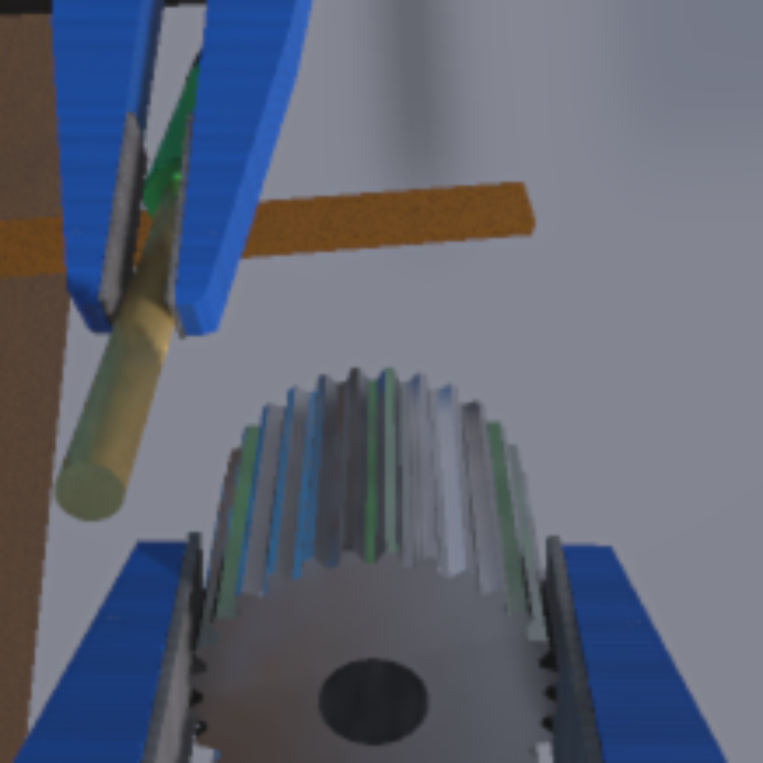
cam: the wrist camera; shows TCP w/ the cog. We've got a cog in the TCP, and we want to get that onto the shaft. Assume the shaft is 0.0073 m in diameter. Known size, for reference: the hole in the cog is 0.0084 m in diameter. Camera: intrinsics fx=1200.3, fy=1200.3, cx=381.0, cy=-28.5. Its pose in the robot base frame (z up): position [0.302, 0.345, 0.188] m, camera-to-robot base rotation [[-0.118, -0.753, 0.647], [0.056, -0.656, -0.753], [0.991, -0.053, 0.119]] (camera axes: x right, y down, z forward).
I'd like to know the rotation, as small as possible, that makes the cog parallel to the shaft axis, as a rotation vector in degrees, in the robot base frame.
[0, 0, 0]

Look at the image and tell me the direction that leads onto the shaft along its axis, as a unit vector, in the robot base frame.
[0.84, -0.53, 0.13]

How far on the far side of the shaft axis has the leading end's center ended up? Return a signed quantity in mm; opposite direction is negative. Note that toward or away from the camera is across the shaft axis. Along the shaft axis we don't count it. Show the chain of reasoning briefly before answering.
Leading end at (375, 497), shaft at (89, 492)
Gap along the axis ≈ 11.1 mm
Pushed straight on, it lands at (375, 419)
Its miss has a component of 116.1 px to the near side
Scale that way ≈ 8.15 px/mm
Offset = 116.1 / 8.15 = 14.2 mm
=> -14.2

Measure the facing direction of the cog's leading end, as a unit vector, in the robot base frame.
[0.84, -0.53, 0.13]

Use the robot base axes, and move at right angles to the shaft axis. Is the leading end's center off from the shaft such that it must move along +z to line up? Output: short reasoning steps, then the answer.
Move right ≈ -27.6 mm, along [-0.21, -0.10, 0.97]
Move to the far side ≈ 14.2 mm, along [-0.50, -0.84, -0.20]
z: -27.6 × 0.97 + 14.2 × -0.2 = -29.6 mm
=> no
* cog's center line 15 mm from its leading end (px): (374, 630)
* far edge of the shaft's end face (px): (85, 521)
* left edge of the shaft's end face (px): (54, 487)
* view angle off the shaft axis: 42 deg
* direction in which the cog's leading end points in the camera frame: [0.00, -0.29, 0.96]
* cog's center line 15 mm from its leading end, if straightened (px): (374, 630)
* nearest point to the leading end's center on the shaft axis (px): (61, 575)
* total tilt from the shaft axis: 0 deg
